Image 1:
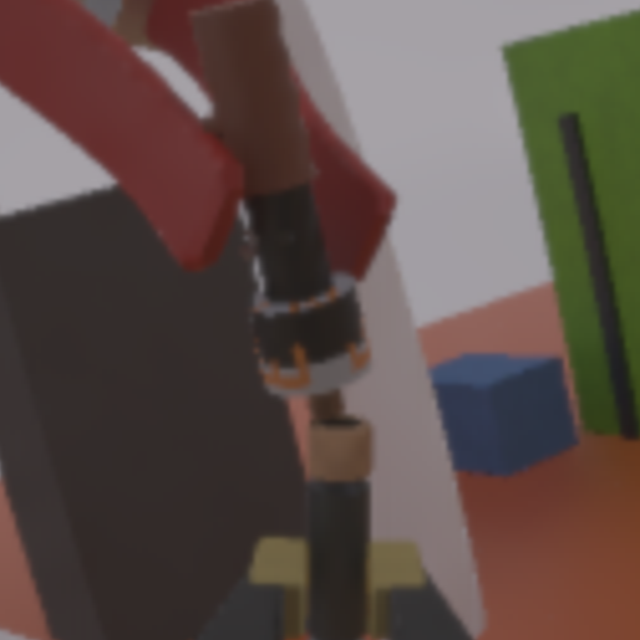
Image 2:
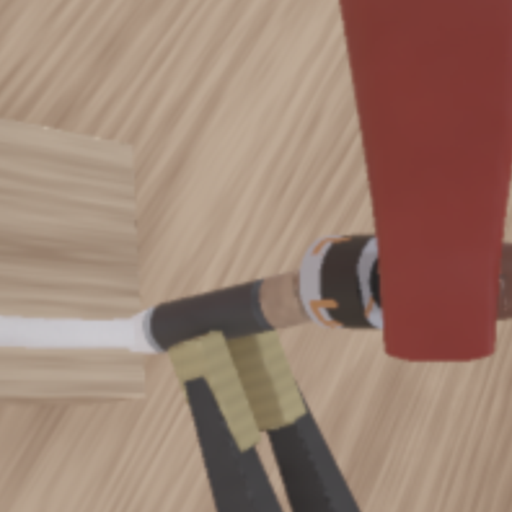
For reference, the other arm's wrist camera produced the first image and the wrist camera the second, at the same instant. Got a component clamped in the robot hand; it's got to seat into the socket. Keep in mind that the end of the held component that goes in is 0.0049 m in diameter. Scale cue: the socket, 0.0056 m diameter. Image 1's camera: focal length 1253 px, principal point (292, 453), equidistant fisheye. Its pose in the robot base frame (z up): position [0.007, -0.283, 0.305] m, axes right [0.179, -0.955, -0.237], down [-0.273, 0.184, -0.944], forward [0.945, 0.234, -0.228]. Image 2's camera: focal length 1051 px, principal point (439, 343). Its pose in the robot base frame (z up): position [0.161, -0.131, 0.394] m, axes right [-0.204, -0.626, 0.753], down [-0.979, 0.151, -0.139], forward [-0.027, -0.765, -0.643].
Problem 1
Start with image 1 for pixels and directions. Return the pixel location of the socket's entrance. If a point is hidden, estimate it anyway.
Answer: (339, 422)
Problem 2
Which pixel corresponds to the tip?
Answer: (328, 412)
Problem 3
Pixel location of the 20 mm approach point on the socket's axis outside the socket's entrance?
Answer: (341, 273)
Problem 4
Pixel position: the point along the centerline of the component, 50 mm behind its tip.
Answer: (242, 47)
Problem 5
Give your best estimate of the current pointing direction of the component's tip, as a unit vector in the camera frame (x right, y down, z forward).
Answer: [0.22, 0.89, 0.40]
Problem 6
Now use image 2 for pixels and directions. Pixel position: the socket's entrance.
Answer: (310, 294)
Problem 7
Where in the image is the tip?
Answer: (305, 282)
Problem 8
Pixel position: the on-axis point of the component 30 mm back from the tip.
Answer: (456, 281)
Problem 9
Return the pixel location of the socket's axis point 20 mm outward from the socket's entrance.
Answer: (416, 269)
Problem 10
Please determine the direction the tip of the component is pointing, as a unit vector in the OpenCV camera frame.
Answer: [-0.81, -0.03, 0.59]
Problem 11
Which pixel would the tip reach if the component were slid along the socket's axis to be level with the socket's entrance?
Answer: (301, 283)
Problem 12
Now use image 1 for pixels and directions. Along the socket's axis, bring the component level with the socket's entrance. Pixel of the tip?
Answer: (328, 417)
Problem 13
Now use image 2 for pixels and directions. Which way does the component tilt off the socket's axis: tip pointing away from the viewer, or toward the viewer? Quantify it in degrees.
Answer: Away, 12°
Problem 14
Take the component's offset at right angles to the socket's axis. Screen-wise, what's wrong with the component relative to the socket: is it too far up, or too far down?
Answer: It's too far up on the screen.
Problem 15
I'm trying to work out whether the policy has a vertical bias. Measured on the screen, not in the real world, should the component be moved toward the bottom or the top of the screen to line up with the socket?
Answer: Bottom
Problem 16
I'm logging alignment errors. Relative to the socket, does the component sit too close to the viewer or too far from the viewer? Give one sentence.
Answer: It sits too close to the viewer.
